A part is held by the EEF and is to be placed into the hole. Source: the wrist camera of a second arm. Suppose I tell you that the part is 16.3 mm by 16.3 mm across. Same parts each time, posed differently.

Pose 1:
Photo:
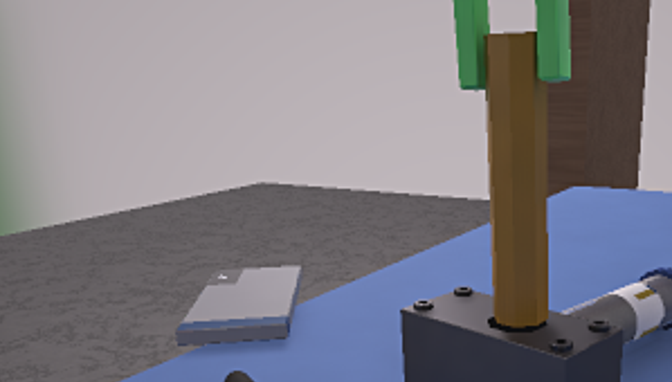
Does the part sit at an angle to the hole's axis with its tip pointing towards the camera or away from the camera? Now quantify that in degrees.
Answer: Away, 1°
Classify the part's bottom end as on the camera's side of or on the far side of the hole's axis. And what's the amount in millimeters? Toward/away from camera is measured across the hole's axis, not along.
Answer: Far side, 1.5 mm
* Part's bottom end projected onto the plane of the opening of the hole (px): (520, 320)

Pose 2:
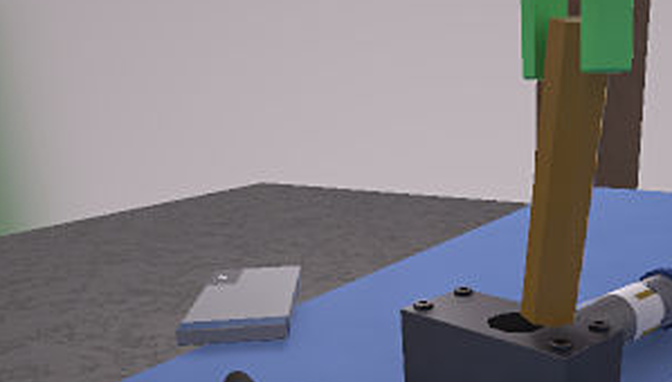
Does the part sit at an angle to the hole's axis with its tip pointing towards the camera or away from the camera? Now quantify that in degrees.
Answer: Away, 8°
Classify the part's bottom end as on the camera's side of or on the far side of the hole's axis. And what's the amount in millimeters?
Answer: Camera's side, 3.7 mm
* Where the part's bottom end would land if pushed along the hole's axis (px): (547, 326)

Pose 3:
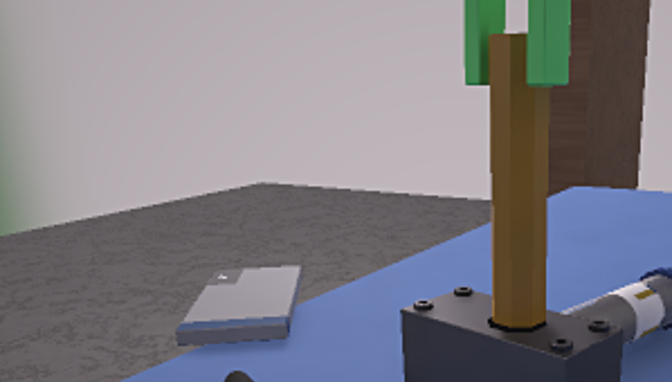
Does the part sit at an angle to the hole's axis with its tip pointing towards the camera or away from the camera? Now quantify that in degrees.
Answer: Away, 1°
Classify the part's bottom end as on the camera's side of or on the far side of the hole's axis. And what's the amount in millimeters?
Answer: Far side, 1.6 mm
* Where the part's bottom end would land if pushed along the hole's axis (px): (518, 320)

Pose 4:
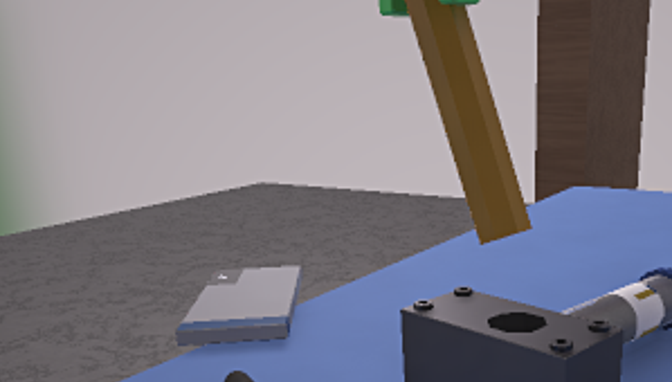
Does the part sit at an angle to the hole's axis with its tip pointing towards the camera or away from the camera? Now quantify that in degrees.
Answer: Towards, 13°
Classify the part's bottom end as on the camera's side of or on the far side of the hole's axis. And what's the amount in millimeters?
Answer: Far side, 2.6 mm
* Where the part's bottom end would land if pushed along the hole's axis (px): (505, 319)

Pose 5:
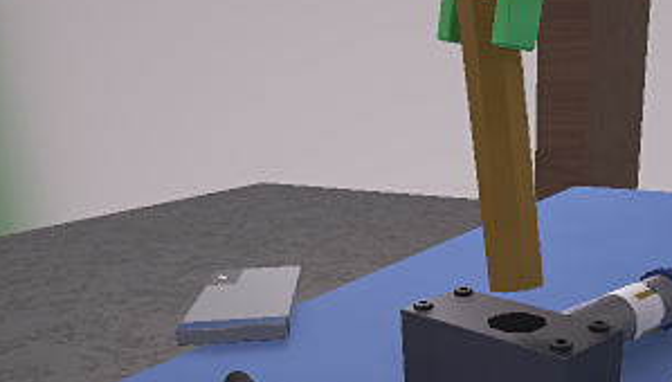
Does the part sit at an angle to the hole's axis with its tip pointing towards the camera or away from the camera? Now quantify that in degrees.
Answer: Towards, 7°
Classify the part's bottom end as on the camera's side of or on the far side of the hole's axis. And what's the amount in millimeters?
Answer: Camera's side, 2.2 mm
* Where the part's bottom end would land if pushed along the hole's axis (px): (516, 324)
